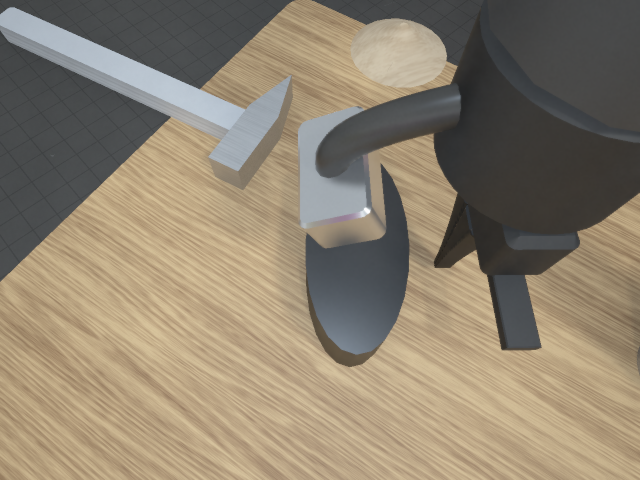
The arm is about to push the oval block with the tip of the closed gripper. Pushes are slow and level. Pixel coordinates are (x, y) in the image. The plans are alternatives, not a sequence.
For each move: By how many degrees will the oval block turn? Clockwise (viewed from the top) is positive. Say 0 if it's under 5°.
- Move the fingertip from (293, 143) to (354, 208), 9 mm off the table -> 13
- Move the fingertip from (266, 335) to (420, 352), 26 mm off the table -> -27
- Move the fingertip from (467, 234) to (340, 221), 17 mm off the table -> -33
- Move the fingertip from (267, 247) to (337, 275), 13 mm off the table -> -17
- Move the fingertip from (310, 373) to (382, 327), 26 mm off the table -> -21
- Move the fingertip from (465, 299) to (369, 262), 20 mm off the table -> 0
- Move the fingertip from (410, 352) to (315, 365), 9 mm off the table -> 20
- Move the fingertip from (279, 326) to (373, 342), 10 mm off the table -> -29
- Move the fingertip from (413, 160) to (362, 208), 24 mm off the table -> -11
